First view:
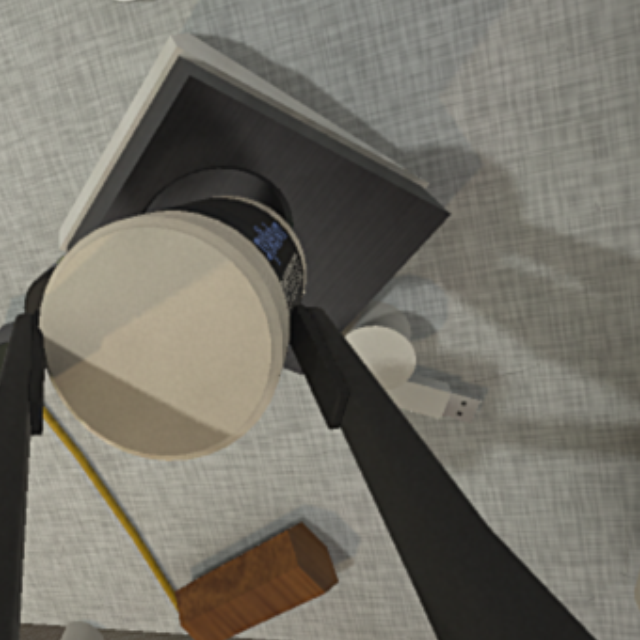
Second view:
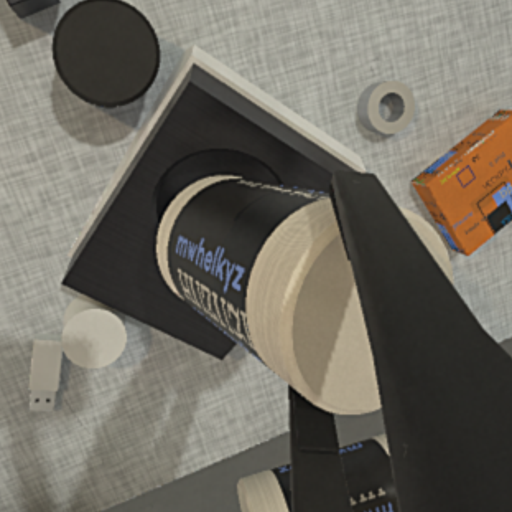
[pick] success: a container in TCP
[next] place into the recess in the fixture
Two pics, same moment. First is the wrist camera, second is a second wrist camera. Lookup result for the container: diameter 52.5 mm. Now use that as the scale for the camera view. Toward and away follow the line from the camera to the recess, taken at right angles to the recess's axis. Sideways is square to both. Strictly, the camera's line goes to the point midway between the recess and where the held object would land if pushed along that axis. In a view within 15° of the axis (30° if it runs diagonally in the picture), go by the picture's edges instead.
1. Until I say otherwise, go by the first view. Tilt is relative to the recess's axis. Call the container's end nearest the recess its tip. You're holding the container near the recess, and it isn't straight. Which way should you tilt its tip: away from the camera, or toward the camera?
toward
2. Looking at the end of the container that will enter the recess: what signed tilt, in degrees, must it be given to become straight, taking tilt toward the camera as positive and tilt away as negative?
31°
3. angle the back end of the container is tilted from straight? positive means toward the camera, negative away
+31°
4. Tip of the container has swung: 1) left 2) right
2
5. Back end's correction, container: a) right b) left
a
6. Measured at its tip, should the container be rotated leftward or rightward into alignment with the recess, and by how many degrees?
Leftward, 12°
